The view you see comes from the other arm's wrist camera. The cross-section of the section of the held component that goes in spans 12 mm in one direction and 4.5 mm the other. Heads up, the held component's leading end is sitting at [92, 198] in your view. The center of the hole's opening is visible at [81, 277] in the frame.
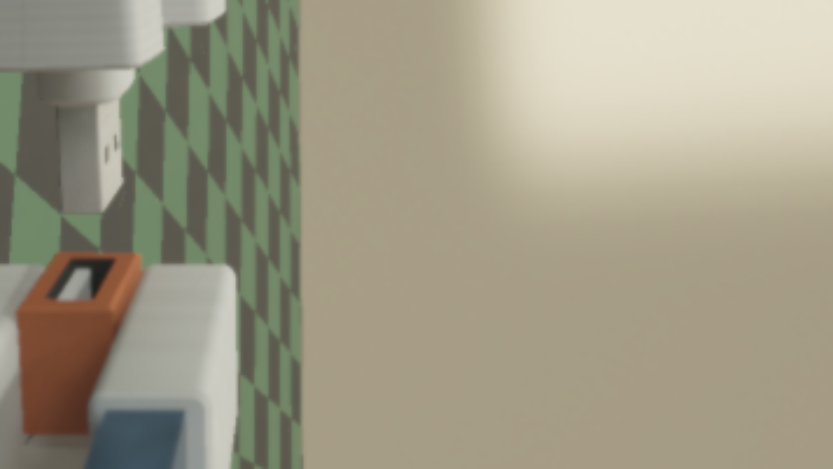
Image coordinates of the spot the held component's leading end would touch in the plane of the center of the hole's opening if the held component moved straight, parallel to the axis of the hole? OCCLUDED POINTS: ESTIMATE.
[94, 233]

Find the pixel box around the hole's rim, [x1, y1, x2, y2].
[43, 257, 117, 299]

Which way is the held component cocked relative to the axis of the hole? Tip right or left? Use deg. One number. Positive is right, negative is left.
0

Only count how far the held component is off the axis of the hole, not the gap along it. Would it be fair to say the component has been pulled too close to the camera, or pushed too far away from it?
pushed

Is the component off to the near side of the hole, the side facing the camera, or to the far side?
far

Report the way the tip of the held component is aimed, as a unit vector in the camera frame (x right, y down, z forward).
[0.01, 0.97, 0.23]

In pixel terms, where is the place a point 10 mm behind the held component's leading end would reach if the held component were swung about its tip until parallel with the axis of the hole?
[89, 109]

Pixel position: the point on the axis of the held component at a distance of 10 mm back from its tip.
[88, 109]

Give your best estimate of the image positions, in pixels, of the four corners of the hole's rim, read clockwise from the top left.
[70, 257], [117, 258], [94, 299], [43, 299]

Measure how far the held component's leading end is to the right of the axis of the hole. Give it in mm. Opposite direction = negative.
1.5

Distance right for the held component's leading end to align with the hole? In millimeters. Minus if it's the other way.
-1.5

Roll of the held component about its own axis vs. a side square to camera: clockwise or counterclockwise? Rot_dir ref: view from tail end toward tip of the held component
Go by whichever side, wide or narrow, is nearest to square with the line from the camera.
clockwise

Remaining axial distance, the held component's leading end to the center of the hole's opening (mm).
4.0 mm

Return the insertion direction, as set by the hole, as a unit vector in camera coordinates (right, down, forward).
[0.00, 0.97, 0.23]
